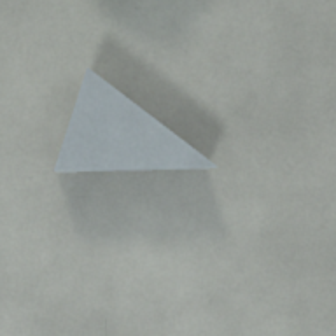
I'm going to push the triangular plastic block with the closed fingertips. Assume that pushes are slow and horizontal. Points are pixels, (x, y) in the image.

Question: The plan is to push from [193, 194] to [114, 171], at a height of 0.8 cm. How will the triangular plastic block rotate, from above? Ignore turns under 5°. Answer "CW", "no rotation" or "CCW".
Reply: no rotation
